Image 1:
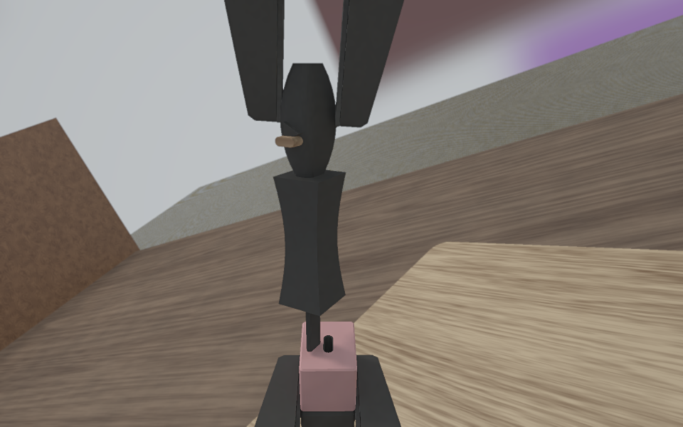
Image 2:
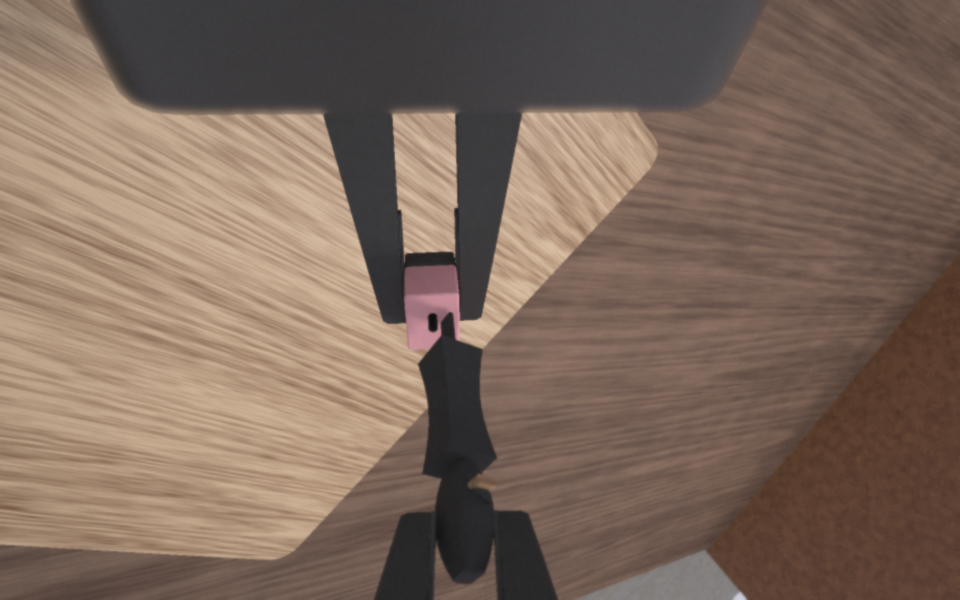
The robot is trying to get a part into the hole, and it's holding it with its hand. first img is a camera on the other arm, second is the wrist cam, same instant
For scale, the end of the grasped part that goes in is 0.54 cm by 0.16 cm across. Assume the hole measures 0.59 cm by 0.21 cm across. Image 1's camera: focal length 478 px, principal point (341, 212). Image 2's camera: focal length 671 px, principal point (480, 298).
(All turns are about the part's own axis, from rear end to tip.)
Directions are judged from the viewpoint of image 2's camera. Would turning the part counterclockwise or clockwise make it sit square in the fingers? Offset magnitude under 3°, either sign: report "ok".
Counterclockwise

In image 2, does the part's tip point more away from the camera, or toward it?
Away

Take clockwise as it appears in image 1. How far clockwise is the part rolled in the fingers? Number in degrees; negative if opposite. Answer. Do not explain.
+32
